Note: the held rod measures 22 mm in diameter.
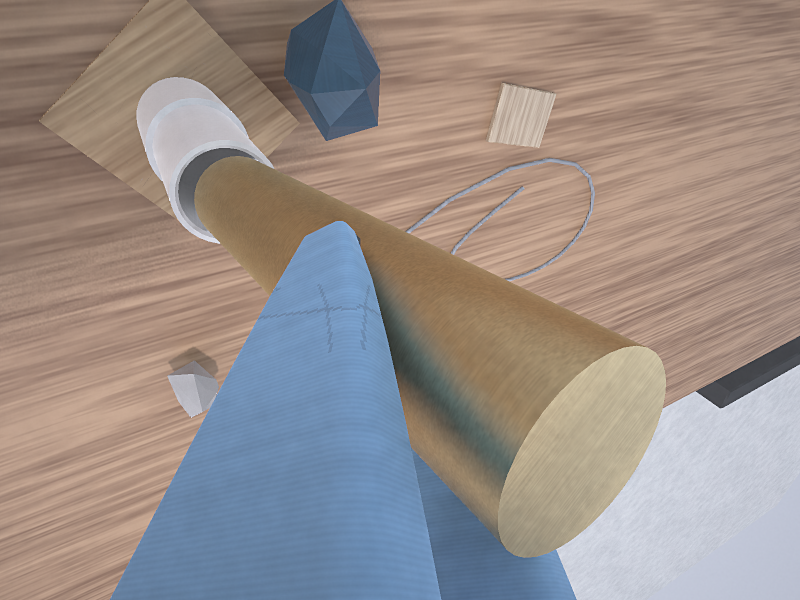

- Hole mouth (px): [227, 194]
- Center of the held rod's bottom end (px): [239, 200]
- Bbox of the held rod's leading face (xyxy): [194, 156, 280, 241]
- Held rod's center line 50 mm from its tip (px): [320, 259]
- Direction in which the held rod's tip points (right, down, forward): [-0.54, -0.37, 0.76]
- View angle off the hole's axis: 22.1 degrees
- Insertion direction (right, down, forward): [-0.46, -0.50, 0.73]
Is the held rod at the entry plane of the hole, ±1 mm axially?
No
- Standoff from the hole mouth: 7.8 mm
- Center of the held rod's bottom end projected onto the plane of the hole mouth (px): [233, 190]
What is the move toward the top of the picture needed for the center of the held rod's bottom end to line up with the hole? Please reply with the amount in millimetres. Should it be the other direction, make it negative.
-1.0
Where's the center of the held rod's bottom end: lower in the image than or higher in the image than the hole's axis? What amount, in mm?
Higher, 1.0 mm
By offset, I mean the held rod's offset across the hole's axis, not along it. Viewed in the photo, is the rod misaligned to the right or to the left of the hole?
Right
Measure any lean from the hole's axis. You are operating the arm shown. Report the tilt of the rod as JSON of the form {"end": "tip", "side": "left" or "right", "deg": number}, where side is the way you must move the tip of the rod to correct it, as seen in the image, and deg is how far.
{"end": "tip", "side": "right", "deg": 5.1}
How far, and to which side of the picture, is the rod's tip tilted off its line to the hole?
5.1° to the left
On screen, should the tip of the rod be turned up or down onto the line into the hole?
up
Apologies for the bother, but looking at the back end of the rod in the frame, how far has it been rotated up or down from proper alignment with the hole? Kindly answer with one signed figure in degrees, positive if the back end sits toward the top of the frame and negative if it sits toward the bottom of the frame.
+7.1°
